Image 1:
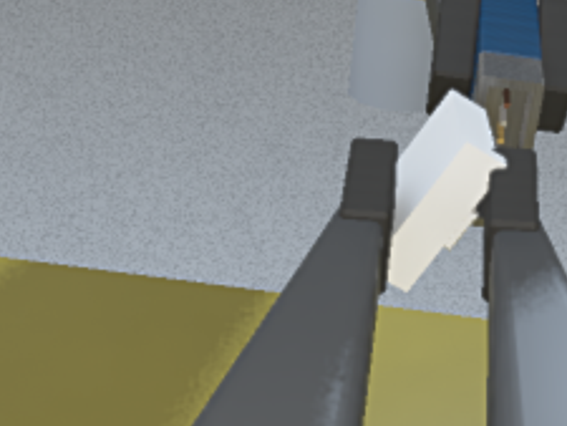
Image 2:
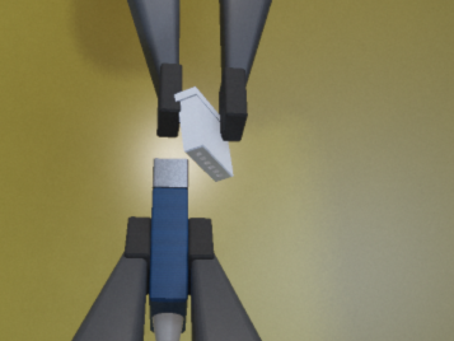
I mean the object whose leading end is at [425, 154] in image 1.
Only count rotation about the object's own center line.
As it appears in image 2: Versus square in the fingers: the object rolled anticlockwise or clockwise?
Anticlockwise
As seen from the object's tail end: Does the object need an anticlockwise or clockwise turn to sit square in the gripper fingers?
Anticlockwise
